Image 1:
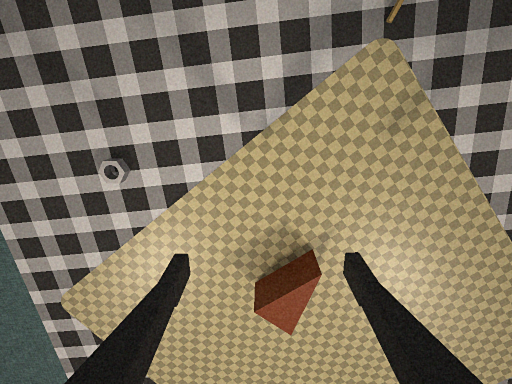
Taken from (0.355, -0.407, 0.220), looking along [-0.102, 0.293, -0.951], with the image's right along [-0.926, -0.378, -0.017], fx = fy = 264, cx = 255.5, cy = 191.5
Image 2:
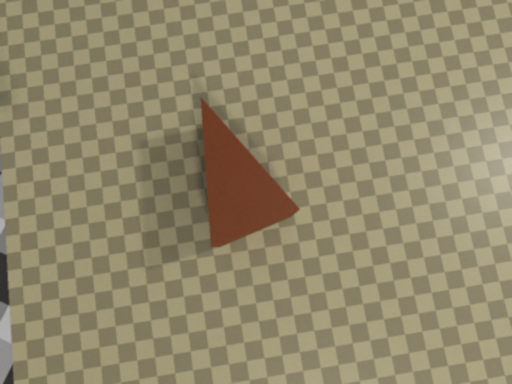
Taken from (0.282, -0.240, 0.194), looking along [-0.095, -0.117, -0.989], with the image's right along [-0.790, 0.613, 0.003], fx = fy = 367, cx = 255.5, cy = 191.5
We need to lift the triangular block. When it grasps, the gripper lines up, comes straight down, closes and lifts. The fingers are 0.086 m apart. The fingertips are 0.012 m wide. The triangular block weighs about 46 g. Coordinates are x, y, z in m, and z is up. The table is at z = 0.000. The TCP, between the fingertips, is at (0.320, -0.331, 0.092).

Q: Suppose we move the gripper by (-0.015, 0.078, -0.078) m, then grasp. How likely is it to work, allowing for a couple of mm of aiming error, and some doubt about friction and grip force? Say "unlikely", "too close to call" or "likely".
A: unlikely

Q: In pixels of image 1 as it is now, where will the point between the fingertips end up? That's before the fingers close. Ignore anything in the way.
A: (247, 288)

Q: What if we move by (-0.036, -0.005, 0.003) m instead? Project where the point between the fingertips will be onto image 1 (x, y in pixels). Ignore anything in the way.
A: (329, 281)

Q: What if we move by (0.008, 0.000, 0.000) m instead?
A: (253, 259)

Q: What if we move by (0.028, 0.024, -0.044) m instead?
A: (217, 243)

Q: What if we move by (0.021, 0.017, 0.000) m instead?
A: (220, 275)

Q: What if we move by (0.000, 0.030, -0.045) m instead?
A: (249, 261)

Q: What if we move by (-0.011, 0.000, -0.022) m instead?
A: (280, 249)

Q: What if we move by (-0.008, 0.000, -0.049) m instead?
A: (275, 229)

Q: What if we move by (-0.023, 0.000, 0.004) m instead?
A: (305, 282)
